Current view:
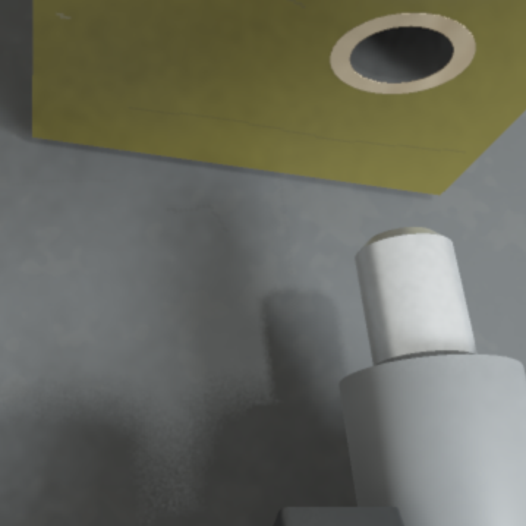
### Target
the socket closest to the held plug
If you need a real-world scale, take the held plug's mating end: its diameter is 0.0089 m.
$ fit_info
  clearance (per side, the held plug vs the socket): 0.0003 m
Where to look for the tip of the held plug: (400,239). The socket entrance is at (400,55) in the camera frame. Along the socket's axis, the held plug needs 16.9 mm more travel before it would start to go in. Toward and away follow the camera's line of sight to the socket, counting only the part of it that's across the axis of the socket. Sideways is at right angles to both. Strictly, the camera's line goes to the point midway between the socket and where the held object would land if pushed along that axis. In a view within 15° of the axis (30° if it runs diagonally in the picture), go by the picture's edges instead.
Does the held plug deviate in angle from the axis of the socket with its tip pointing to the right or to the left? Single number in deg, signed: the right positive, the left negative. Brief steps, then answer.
Tip at (400,239)
20 mm back along its center line: (440,442)
If it were straight, that would be at (399,439)
The difference has a component of 41.1 px to the right
At about 12.31 px/mm, that's 41.1 / 12.31 = 3.3 mm
Its tail end leans asin(3.3 / 20) = 9° that way, so its tip points to the left
So: -9

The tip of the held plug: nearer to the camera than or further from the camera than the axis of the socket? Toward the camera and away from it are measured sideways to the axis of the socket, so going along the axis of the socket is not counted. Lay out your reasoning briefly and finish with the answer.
Tip at (400,239), socket at (400,55)
Gap along the axis ≈ 16.9 mm
Pushed straight in, it lands at (400,96)
Its miss has a component of 40.9 px further from the camera
Scale that way ≈ 5.62 px/mm
Offset = 40.9 / 5.62 = 7.3 mm
So: further

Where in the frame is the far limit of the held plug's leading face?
(399,251)

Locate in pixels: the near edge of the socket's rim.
(400,26)

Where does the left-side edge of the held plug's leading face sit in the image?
(366,244)

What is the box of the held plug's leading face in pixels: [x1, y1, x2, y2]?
[366, 226, 434, 252]

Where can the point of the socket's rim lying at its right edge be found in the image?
(454,51)
